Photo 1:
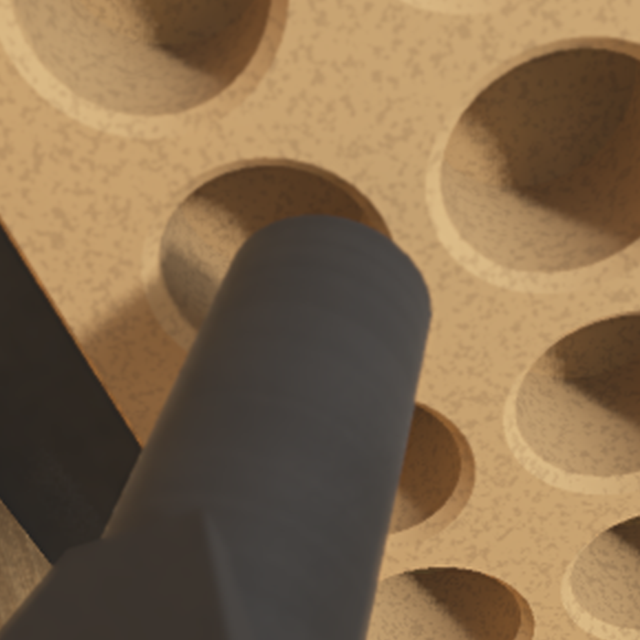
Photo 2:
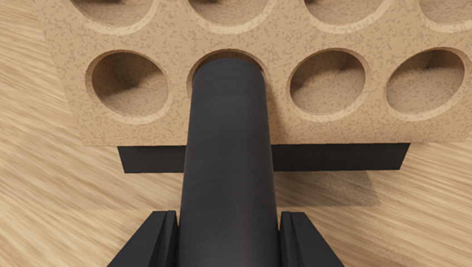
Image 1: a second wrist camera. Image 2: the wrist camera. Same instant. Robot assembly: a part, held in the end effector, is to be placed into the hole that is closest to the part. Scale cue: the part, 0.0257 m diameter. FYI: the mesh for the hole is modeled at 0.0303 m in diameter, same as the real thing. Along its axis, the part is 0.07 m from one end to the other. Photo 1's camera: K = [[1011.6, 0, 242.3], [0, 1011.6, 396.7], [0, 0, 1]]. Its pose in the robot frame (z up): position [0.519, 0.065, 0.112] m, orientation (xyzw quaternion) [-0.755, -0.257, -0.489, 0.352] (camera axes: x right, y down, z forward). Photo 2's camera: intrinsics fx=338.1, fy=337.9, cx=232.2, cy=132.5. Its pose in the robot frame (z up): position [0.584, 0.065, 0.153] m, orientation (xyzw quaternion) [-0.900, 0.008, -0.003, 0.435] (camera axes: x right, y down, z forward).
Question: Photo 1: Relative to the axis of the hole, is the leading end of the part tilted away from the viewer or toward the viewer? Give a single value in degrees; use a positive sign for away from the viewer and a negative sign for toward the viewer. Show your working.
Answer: If it were straight, the part would be seen about 33° from end-on
It's seen about 38° from end-on
Its tail end leans 38 - 33 = 5° away from the viewer, so its leading end points toward the viewer
Answer: -5

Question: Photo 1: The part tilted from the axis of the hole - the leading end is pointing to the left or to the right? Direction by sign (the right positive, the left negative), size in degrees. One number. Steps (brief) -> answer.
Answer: Leading end at (326, 305)
30 mm back along its center line: (268, 480)
If it were straight, that would be at (332, 471)
The difference has a component of 64.3 px to the left
At about 9.97 px/mm, that's 64.3 / 9.97 = 6.4 mm
Its tail end leans asin(6.4 / 30) = 12° that way, so its leading end points to the right
Answer: 12

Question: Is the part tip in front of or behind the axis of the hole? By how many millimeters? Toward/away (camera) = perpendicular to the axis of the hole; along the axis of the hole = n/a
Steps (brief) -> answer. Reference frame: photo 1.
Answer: Photo 1: leading end at (326, 305), hole at (268, 276)
Photo 2: leading end at (228, 86), hole at (229, 88)
Let g be the gap along the axis, d the offset away from photo 1's camera, and s the offset to the right in photo 1
s ≈ 7.4 mm
In photo 1 it looks 3.2 mm out along the axis: 0.52 g + 0.85 d - 0.04 s = 3.2
In photo 2 it looks -0.1 mm across the axis (right is positive): 0.93 d + 0.37 s = -0.1
Solving: g = 11.7 mm, d = -3.1 mm
Answer: 3.1 mm in front

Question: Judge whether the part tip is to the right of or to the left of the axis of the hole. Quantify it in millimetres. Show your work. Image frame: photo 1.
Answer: Leading end at (326, 305), hole at (268, 276)
Gap along the axis ≈ 11.8 mm
Pushed straight in, it lands at (324, 256)
Its miss has a component of 55.6 px to the right
Scale that way ≈ 7.53 px/mm
Offset = 55.6 / 7.53 = 7.4 mm
Answer: 7.4 mm right
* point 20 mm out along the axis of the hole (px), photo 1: (264, 365)
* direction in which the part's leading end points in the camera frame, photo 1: [0.26, -0.66, 0.71]
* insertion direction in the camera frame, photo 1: [0.04, -0.62, 0.78]
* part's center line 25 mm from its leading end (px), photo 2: (228, 142)
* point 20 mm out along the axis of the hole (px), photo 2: (229, 118)
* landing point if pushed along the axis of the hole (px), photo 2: (228, 70)

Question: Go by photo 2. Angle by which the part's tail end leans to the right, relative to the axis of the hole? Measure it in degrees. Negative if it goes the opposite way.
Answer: -1
